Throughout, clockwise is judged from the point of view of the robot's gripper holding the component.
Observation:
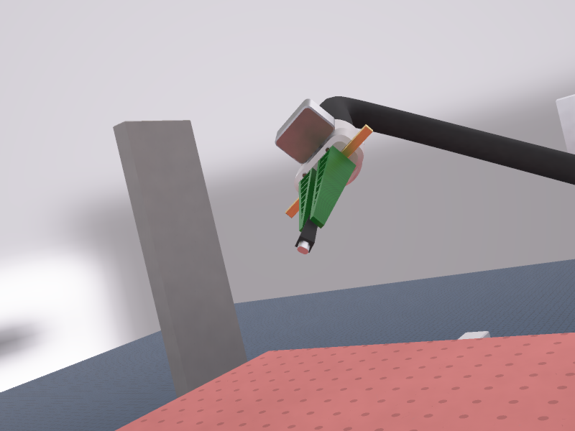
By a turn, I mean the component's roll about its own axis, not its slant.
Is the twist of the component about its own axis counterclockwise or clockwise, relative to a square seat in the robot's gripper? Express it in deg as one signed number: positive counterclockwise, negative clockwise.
-16
